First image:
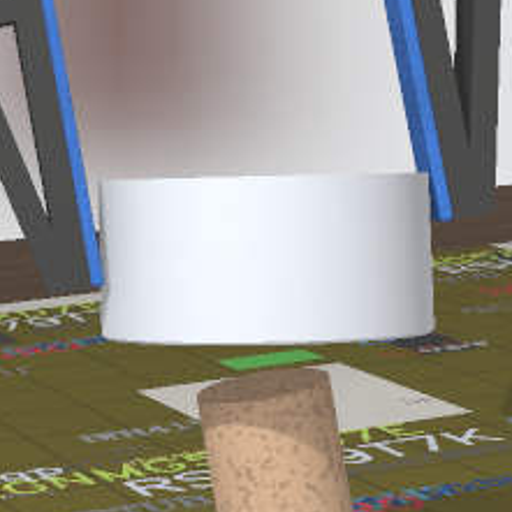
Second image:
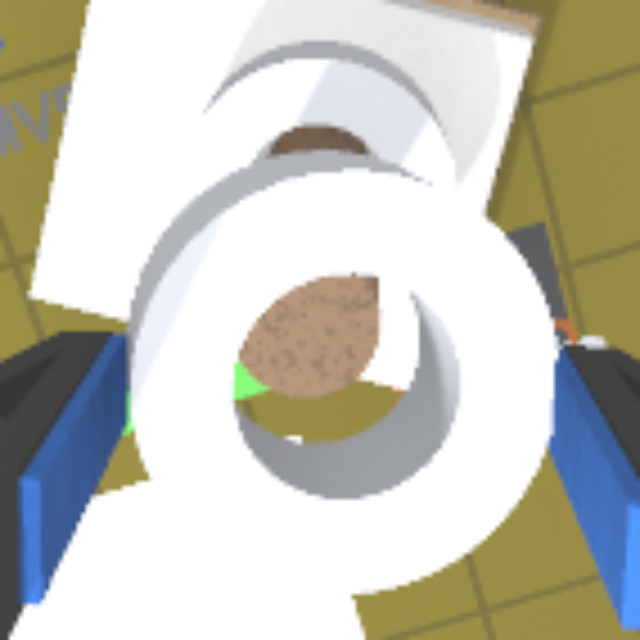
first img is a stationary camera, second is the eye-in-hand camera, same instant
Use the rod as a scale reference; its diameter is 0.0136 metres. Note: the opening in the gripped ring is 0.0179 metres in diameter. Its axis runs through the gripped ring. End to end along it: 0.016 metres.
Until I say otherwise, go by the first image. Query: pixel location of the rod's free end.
[262, 385]
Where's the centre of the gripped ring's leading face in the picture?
[267, 333]
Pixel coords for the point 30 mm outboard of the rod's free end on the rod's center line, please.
[211, 93]
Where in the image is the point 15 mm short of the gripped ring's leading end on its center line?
[262, 185]
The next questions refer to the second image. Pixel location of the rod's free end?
[304, 326]
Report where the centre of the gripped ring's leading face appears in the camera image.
[318, 343]
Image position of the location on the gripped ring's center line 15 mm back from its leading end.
[345, 385]
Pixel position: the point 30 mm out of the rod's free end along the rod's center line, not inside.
[293, 453]
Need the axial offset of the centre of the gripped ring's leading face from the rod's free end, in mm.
5.0 mm
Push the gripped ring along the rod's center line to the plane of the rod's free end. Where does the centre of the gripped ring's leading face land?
[319, 325]
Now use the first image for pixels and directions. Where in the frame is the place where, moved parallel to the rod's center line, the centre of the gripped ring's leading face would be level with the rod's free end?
[275, 382]
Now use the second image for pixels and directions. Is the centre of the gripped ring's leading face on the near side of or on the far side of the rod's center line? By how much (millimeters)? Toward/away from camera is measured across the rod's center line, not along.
Near side, 0.1 mm
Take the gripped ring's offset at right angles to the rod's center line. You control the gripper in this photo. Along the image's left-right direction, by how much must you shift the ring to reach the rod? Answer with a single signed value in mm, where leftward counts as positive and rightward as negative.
+1.4 mm
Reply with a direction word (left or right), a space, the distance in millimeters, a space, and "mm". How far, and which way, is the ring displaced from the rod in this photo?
right 1.4 mm
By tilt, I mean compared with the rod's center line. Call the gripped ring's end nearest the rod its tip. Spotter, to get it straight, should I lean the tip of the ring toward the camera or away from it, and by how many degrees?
Toward the camera, 6°
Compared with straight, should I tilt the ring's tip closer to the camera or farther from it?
Closer to the camera.
